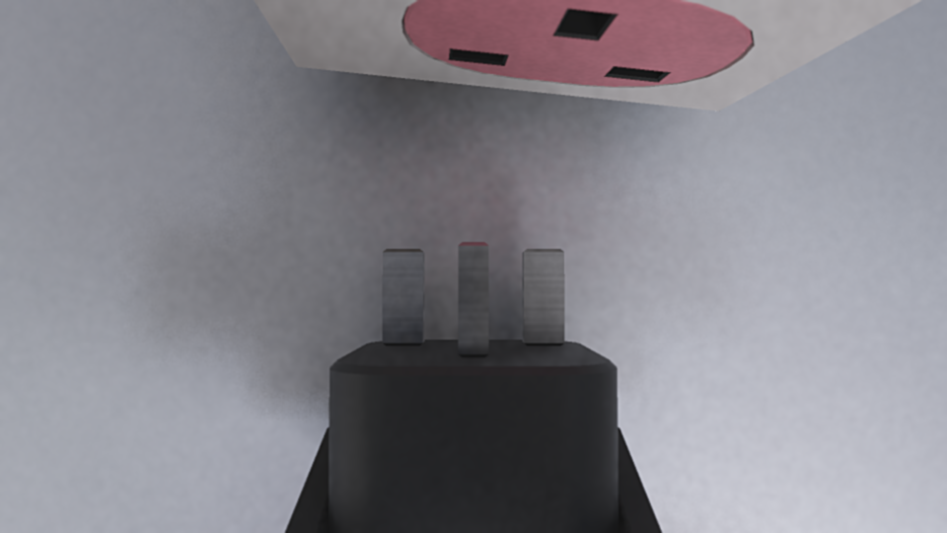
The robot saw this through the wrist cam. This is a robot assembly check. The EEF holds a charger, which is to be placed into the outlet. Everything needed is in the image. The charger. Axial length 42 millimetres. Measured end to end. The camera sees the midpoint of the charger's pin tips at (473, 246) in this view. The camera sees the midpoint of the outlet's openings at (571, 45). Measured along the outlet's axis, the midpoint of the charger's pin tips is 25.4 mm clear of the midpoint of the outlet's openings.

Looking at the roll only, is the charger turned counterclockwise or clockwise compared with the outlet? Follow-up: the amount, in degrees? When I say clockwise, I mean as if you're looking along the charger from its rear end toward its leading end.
counterclockwise, 4°

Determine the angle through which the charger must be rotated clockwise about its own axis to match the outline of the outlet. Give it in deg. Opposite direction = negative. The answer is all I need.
+4
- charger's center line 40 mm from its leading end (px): (473, 523)

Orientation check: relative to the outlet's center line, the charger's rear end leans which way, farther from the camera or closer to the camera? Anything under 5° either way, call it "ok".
ok

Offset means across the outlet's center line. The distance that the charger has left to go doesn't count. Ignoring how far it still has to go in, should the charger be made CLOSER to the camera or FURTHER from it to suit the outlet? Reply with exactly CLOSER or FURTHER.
CLOSER

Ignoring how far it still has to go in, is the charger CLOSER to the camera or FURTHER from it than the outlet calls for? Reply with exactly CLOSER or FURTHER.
FURTHER
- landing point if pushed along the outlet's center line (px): (489, 73)
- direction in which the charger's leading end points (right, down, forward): [0.00, -1.00, 0.02]
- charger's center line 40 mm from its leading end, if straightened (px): (448, 521)
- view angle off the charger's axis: 87°
